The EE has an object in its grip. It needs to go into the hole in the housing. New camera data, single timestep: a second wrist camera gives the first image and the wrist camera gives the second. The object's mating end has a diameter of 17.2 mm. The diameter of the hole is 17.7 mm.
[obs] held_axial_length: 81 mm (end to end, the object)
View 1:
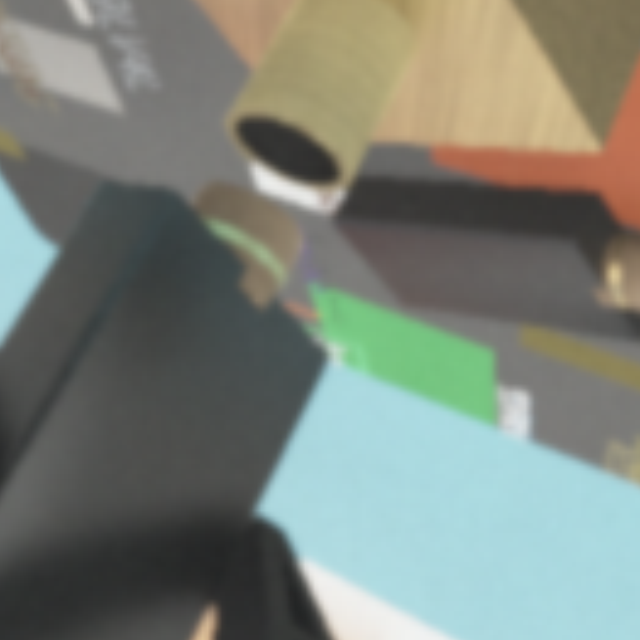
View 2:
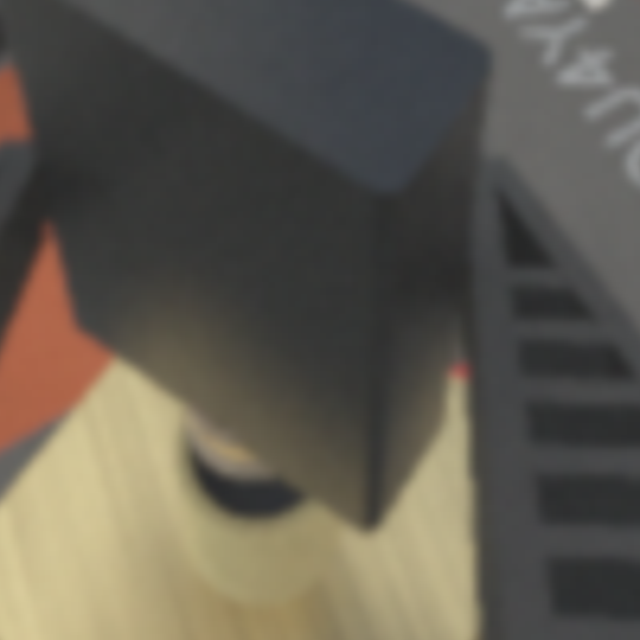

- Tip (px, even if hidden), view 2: (258, 404)
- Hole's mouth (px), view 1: (287, 151)
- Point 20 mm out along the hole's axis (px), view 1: (225, 263)
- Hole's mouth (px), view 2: (260, 444)
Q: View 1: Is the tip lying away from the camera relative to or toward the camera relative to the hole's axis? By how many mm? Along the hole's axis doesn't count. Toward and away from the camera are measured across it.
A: 0 mm
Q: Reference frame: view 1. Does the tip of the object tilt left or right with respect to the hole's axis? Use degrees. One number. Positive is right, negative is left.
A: 0.0
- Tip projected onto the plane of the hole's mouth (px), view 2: (260, 444)
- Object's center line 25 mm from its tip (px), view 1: (169, 365)
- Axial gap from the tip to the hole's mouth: 12 mm
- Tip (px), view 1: (251, 215)
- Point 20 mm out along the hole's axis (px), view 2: (256, 374)
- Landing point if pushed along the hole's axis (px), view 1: (287, 151)
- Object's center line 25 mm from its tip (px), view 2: (252, 306)
